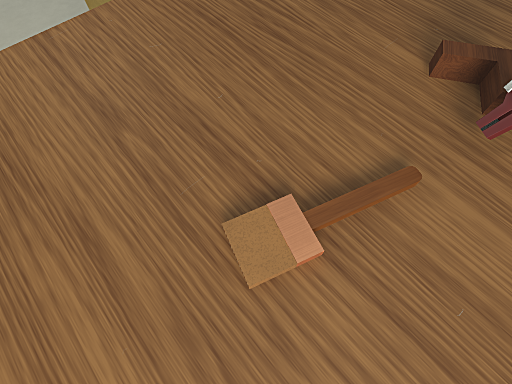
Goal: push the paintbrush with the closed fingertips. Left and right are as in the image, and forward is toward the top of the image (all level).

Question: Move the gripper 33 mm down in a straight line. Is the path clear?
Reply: No.
